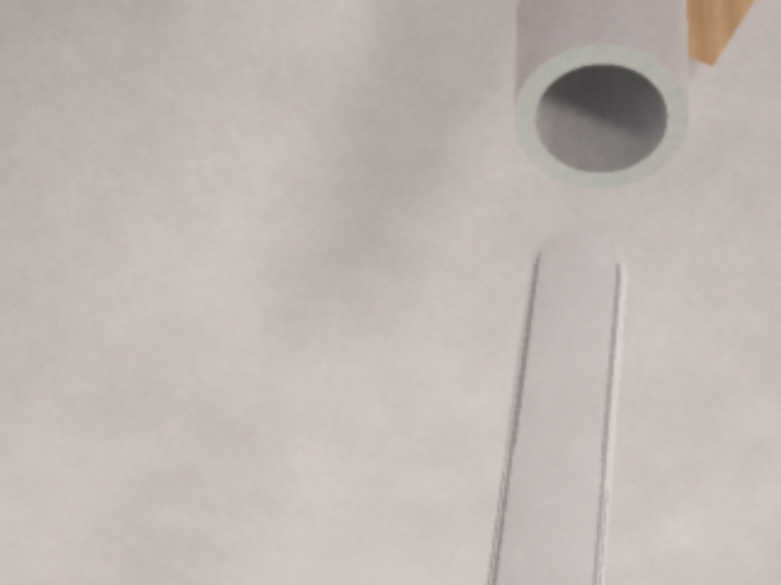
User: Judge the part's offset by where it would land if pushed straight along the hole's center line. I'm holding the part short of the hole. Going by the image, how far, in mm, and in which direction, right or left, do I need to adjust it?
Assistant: 3 mm, right
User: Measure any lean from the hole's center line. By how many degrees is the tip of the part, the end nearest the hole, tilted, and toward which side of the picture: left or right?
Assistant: 3° to the right
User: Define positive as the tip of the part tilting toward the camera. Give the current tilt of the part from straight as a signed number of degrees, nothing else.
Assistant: -12
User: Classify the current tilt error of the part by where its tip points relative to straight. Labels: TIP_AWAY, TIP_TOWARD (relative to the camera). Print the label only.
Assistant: TIP_AWAY
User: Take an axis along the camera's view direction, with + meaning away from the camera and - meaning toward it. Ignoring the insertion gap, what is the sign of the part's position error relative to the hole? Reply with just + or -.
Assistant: -
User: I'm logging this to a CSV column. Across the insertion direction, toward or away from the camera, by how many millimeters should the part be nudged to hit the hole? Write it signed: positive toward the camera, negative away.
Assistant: -4
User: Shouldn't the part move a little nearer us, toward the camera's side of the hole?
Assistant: No
